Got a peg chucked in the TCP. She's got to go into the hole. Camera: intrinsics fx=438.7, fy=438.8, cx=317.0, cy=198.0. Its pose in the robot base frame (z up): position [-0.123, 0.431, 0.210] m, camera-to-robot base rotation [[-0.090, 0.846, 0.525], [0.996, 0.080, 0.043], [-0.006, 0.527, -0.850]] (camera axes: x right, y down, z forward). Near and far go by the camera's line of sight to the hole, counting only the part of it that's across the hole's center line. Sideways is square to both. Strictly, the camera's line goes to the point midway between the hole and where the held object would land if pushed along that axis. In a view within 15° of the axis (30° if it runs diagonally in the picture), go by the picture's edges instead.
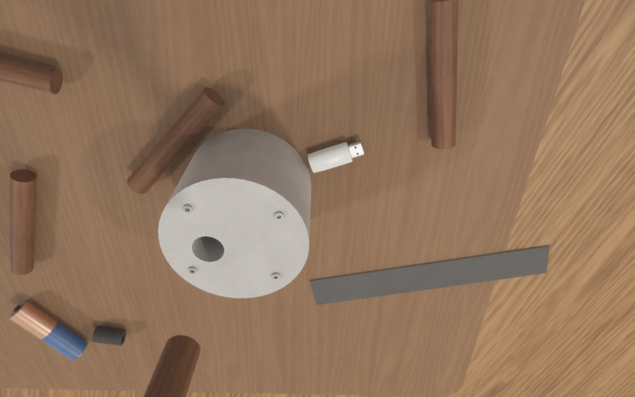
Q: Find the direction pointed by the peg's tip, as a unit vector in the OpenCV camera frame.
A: [0.00, -0.45, 0.89]
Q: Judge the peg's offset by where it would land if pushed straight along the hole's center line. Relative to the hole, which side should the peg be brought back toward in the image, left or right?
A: Left
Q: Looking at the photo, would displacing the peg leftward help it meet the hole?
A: Yes
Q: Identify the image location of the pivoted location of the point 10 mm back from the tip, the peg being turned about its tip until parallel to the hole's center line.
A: (174, 373)
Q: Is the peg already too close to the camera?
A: Yes
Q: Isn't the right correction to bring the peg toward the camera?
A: No
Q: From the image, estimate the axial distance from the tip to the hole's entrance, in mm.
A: 58 mm
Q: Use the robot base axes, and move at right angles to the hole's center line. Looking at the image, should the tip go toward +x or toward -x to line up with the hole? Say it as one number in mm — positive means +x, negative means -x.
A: 3
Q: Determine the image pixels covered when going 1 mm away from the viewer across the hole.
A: 1.7
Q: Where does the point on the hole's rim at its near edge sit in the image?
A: (212, 237)
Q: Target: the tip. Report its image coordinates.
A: (182, 348)
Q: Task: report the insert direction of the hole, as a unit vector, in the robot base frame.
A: [0.00, 0.00, -1.00]
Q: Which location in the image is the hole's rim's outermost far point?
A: (204, 261)
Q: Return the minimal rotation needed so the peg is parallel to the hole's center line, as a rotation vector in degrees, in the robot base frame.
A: [0, 5, 0]
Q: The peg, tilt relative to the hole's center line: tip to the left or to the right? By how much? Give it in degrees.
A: right, 2°
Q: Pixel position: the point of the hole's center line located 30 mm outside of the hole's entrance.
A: (191, 296)
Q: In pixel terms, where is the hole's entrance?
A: (208, 249)
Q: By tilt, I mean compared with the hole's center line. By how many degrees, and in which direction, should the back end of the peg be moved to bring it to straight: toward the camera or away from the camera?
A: 5°, away from the camera
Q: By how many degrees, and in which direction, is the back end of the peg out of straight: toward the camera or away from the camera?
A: 5°, toward the camera
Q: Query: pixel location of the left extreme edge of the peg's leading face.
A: (165, 343)
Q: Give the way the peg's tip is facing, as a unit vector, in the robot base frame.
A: [0.09, 0.00, -1.00]
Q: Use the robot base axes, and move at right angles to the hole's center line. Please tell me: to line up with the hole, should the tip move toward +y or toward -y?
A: -y
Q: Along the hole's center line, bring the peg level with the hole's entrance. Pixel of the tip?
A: (216, 244)
